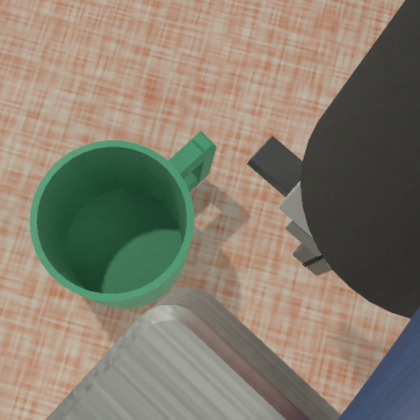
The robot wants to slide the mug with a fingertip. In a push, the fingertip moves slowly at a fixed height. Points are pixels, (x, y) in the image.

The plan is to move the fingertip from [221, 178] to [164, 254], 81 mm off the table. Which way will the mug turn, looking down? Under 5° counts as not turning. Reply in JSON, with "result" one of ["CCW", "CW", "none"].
{"result": "CW"}
